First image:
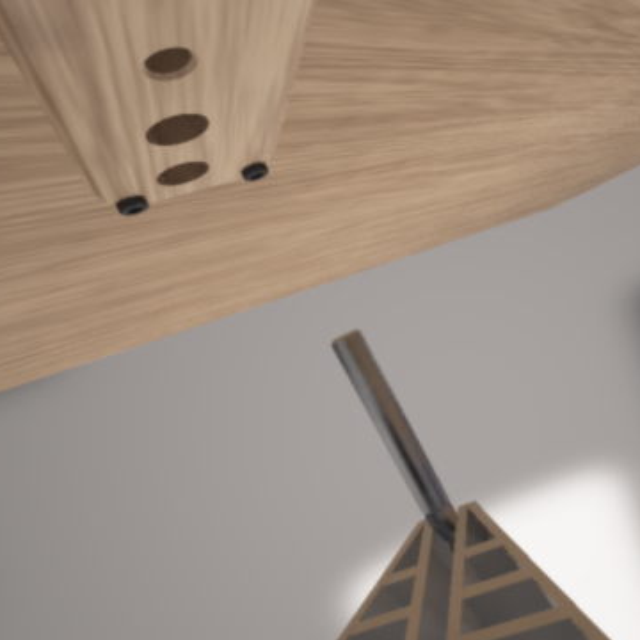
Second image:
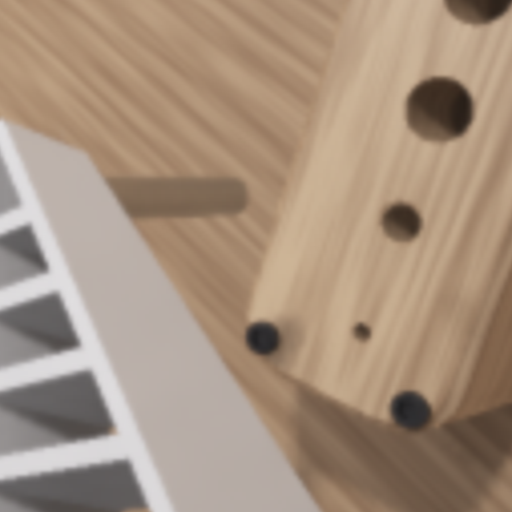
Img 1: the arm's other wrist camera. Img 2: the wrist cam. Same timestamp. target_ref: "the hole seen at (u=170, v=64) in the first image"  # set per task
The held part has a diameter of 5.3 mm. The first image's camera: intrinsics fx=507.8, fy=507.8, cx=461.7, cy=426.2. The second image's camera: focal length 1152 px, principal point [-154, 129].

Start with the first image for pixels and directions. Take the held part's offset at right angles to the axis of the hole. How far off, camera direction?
4 mm too far from the camera.
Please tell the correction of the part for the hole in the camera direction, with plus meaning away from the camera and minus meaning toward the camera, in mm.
-4 mm
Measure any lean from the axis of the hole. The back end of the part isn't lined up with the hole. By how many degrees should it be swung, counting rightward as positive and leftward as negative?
-3°
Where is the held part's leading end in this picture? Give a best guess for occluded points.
[344, 334]
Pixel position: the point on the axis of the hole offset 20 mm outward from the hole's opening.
[246, 217]
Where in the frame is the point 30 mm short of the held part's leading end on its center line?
[429, 494]
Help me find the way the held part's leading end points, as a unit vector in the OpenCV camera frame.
[-0.43, -0.87, -0.24]
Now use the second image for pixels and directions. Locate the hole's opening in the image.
[399, 223]
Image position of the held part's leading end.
[233, 195]
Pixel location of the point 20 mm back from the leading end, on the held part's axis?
[140, 197]
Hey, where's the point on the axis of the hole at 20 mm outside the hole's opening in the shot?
[338, 225]
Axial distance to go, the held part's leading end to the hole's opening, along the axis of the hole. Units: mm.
40 mm
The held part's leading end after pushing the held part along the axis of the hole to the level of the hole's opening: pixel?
[366, 195]
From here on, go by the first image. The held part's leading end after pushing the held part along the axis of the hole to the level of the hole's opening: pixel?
[217, 66]
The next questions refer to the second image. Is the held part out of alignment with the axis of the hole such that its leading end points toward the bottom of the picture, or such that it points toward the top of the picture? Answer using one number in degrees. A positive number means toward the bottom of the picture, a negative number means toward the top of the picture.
-1
